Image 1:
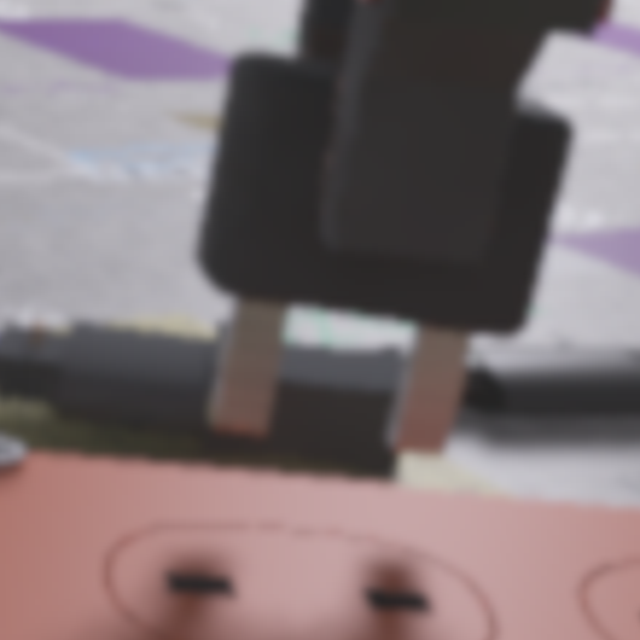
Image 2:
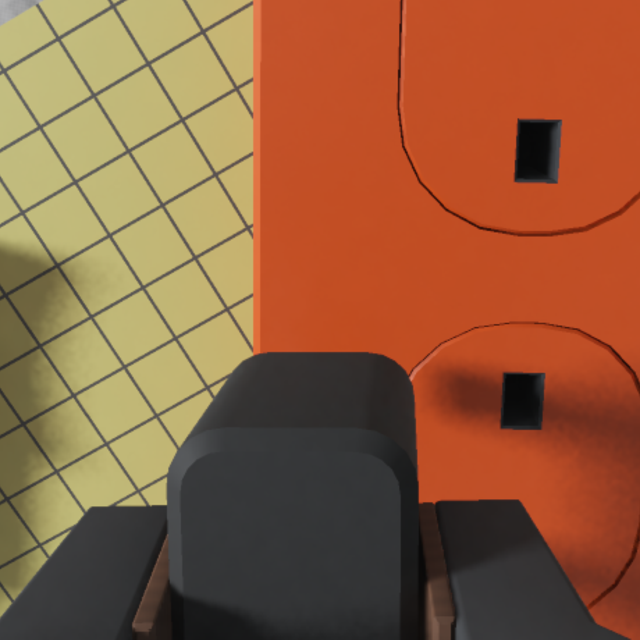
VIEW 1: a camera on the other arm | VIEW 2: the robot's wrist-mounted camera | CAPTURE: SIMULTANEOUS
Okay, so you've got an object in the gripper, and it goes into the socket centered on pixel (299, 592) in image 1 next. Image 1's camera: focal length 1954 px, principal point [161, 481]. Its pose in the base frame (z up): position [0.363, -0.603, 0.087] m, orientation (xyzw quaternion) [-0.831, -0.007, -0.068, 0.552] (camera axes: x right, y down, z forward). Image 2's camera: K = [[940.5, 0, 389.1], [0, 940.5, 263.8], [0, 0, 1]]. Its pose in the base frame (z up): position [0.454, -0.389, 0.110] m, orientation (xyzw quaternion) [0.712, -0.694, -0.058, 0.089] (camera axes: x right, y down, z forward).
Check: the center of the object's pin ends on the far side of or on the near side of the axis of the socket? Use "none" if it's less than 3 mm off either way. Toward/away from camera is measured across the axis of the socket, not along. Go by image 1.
far side
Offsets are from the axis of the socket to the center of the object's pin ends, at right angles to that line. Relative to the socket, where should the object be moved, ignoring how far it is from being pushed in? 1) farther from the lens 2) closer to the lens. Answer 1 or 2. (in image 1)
2
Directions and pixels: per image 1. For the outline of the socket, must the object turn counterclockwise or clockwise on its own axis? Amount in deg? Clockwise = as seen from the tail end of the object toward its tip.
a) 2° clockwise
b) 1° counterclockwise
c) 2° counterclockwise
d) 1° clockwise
a
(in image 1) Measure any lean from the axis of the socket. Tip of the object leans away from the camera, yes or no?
No
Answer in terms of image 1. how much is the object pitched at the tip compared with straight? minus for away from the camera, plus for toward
+4°
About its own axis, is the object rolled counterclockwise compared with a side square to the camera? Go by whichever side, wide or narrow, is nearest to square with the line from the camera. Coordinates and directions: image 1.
yes
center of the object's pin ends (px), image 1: [326, 438]
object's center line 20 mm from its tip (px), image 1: [361, 277]
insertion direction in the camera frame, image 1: [-0.12, 0.92, 0.38]
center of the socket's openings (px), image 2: [517, 481]
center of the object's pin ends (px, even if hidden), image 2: [334, 473]
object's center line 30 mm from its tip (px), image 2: [309, 598]
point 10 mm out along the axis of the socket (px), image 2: [532, 516]
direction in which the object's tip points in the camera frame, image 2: [0.01, -0.14, 0.99]
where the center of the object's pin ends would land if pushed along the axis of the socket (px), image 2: [335, 443]
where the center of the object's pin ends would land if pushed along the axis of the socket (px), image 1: [315, 508]
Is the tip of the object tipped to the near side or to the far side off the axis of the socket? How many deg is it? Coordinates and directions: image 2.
far side, 4°
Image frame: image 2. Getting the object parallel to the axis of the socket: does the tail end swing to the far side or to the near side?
far side
